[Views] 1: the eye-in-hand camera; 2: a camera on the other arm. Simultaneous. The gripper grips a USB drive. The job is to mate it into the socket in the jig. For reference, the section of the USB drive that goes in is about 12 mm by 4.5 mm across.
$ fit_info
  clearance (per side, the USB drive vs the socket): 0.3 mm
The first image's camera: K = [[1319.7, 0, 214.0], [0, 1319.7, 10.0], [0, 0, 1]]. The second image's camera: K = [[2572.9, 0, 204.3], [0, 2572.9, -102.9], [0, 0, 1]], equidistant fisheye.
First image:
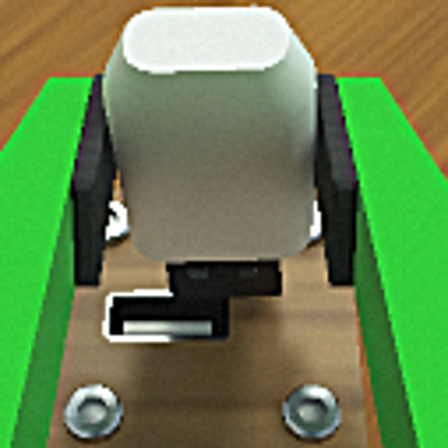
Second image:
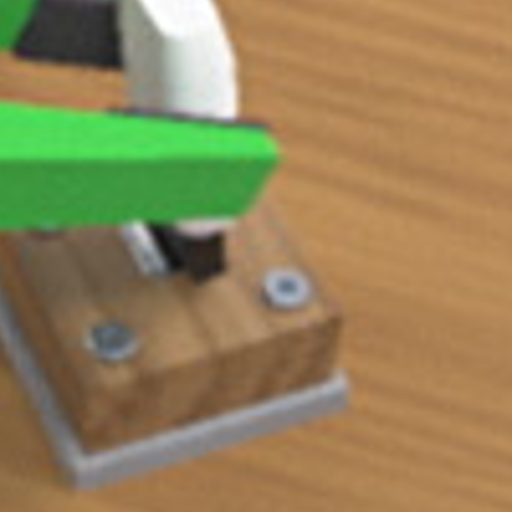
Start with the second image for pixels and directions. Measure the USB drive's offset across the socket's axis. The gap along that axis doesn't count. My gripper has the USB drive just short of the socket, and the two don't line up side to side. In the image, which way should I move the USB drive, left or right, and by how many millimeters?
Left, 5.1 mm
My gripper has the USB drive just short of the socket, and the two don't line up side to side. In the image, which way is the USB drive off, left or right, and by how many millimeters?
Right, 5.1 mm
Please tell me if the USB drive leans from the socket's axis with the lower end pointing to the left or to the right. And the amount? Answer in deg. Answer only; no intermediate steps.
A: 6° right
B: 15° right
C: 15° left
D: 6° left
A
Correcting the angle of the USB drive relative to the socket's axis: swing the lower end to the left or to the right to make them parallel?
left
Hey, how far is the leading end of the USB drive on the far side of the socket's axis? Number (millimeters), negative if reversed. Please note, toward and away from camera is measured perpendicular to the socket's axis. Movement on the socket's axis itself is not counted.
-4.6
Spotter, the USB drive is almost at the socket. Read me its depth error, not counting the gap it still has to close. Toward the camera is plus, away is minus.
+4.6 mm
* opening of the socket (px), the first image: [167, 316]
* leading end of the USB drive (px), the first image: [225, 279]
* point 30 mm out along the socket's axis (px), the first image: [159, 145]
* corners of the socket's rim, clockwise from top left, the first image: [110, 295], [225, 295], [225, 337], [108, 337]
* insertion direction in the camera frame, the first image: [0.00, 0.69, 0.72]
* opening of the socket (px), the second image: [153, 236]
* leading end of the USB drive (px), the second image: [192, 249]
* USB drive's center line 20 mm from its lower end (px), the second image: [183, 137]
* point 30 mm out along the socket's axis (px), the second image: [161, 68]
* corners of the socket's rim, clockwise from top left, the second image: [115, 208], [152, 197], [191, 266], [153, 276]
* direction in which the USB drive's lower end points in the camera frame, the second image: [0.05, 0.77, 0.64]
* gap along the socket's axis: 3.1 mm
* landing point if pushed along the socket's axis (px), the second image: [191, 266]
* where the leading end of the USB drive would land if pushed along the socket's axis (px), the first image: [225, 295]
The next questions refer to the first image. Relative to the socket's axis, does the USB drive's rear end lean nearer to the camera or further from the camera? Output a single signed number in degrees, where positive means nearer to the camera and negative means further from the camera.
5
